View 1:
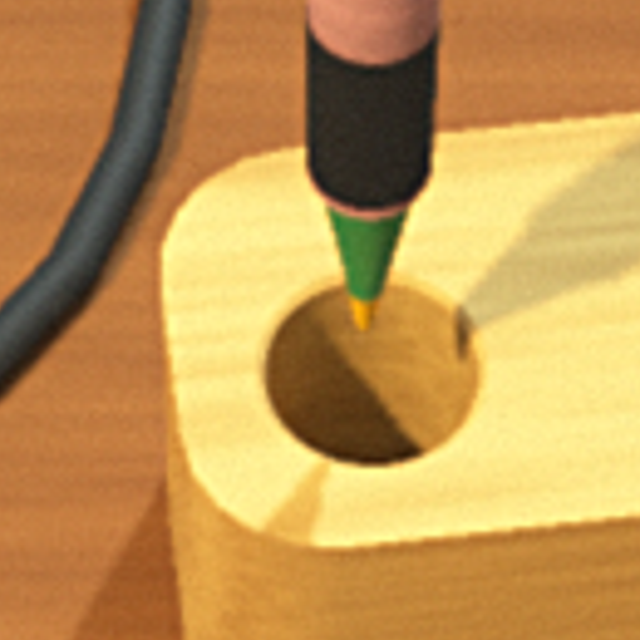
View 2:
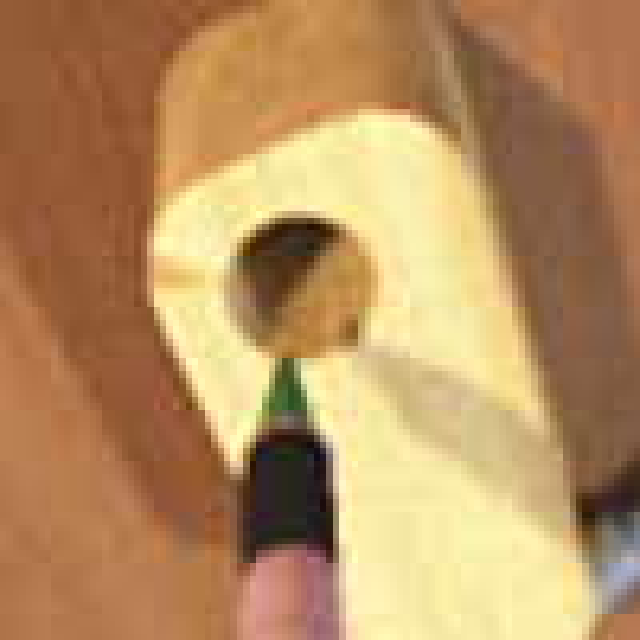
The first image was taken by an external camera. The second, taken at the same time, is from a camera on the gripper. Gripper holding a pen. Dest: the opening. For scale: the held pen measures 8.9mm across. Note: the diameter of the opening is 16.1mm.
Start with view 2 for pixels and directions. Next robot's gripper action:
It's lined up and straight, so slide it straight in.
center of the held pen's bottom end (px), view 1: [364, 325]
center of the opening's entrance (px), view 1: [371, 368]
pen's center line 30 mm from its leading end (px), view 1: [371, 89]
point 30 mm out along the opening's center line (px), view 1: [378, 140]
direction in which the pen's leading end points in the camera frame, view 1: [0.00, 0.63, 0.77]
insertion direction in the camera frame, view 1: [0.00, 0.63, 0.77]
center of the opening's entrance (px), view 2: [299, 294]
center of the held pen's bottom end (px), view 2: [283, 338]
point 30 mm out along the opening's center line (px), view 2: [307, 466]
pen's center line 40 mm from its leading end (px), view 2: [292, 594]
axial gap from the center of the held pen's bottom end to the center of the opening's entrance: 8.6 mm
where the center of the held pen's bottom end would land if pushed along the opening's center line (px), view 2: [282, 292]
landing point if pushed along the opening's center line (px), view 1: [362, 388]

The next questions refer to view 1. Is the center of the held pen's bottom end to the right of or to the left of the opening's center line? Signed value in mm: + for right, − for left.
-0.6
